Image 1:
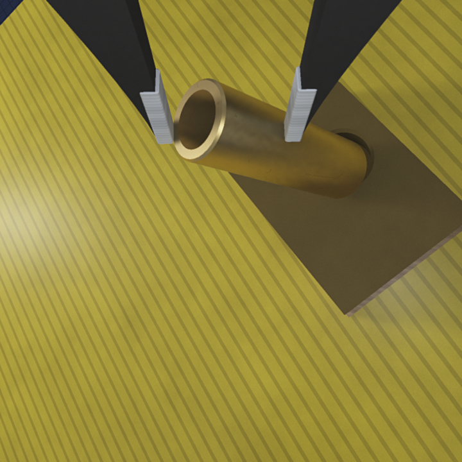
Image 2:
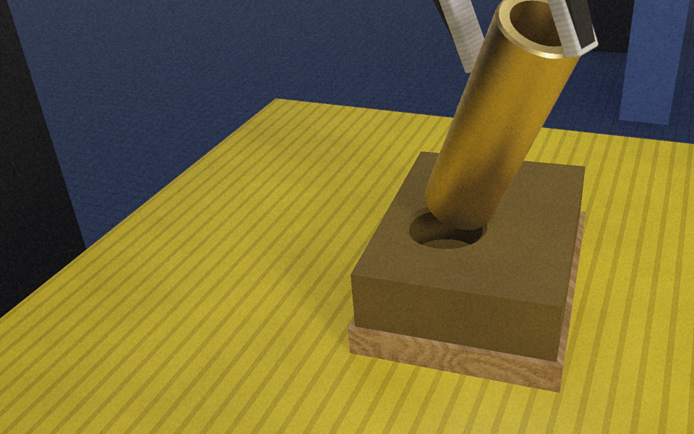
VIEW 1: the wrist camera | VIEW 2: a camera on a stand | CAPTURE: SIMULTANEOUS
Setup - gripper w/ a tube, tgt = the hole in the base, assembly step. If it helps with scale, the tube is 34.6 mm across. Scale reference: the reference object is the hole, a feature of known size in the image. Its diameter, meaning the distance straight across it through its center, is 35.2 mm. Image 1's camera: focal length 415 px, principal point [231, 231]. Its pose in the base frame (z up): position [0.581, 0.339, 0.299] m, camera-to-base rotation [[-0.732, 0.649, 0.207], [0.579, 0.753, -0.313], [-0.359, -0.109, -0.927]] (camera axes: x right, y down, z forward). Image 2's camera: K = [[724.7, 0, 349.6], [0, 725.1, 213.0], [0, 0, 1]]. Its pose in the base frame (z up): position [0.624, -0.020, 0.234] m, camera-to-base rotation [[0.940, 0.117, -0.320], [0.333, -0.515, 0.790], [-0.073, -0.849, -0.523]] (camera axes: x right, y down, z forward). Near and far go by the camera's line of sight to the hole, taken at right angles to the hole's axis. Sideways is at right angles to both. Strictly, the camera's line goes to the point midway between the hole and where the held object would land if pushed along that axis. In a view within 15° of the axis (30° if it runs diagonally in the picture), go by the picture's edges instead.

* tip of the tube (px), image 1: [339, 169]
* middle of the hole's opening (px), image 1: [340, 159]
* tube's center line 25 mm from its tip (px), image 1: [314, 160]
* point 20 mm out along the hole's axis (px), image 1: [336, 149]
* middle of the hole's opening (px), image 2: [445, 225]
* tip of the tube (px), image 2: [460, 199]
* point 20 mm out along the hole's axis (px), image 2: [445, 189]
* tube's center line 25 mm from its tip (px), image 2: [475, 166]
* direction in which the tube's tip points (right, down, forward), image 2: [-0.16, 0.58, 0.80]
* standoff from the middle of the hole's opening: 10.7 mm
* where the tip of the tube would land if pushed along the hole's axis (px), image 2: [460, 218]
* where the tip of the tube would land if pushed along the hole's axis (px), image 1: [341, 173]
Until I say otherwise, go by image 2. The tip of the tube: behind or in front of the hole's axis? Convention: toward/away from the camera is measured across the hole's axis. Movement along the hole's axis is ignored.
behind
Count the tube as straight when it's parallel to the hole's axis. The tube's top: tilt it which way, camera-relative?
Away from the camera.
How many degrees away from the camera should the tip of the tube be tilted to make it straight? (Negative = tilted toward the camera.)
-21°
